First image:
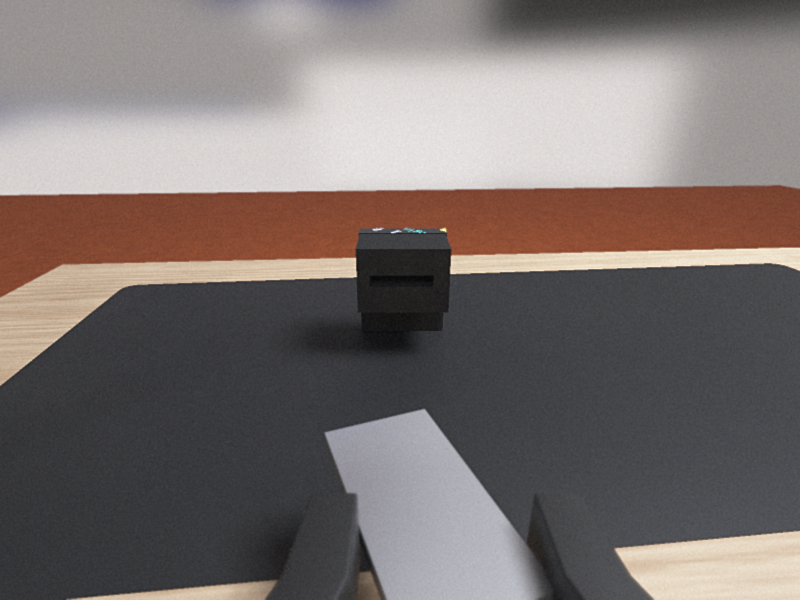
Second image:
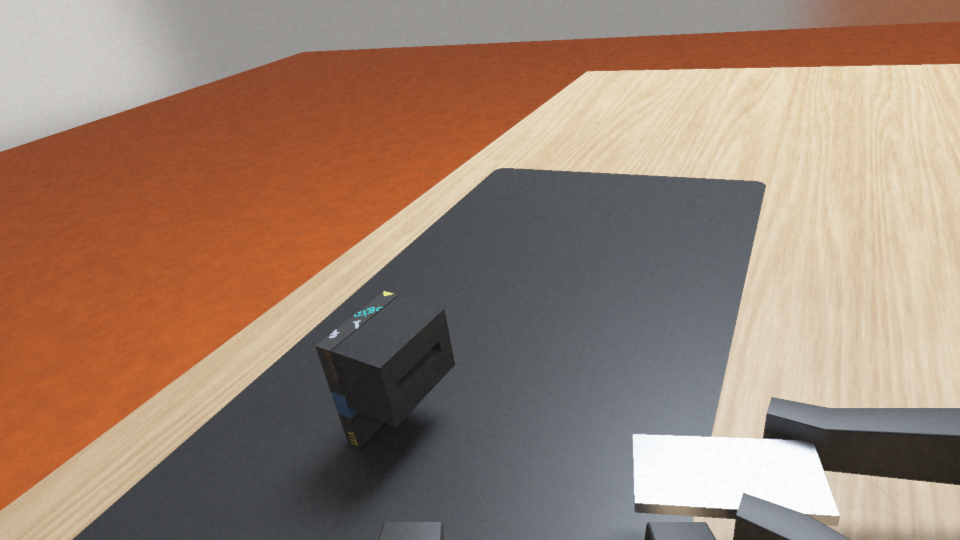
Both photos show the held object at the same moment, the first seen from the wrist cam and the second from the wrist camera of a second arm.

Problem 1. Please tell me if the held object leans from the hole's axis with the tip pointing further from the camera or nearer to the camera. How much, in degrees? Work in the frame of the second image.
nearer, 13°
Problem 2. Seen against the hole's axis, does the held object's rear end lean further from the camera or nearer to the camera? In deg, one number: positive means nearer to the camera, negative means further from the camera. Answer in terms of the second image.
-13
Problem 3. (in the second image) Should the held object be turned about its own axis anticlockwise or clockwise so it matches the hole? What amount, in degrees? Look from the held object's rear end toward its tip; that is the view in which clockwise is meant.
0°
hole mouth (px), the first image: (401, 281)
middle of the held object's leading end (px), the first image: (376, 427)
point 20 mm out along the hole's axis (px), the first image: (402, 297)
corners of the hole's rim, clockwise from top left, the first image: (369, 275), (433, 275), (433, 286), (369, 286)
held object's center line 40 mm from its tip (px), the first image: (441, 545)
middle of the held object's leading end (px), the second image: (633, 471)
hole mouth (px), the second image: (419, 366)
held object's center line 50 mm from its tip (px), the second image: (799, 479)
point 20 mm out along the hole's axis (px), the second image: (458, 379)
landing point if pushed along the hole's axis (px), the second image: (411, 391)
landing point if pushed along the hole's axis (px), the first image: (384, 295)
